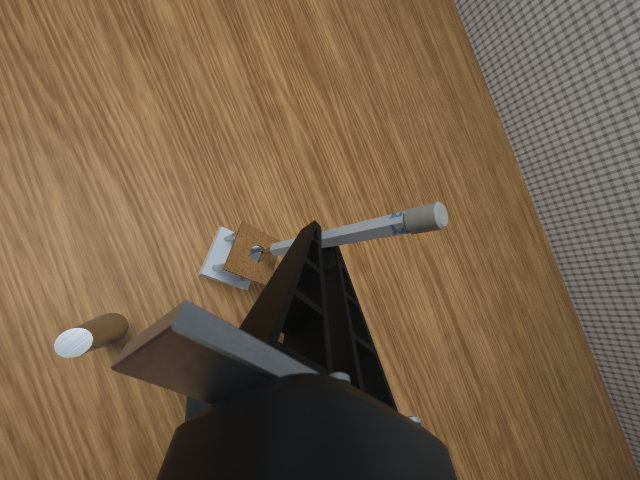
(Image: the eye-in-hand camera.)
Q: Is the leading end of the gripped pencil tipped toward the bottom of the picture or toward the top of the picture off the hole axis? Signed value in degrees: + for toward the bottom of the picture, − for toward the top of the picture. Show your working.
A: Leading end at (261, 252)
50 mm back along its center line: (302, 244)
If it were straight, that would be at (303, 243)
The difference has a component of 0.2 px toward the bottom of the picture
At about 1.7 px/mm, that's 0.2 / 1.7 = 0.1 mm
Its tail end leans asin(0.1 / 50) = 0° that way
Answer: 0
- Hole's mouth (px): (258, 253)
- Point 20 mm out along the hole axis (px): (271, 250)
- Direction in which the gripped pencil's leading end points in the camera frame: [-0.66, 0.12, 0.74]
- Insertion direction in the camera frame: [-0.67, 0.12, 0.74]
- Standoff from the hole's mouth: 5.0 mm
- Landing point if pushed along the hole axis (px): (258, 253)
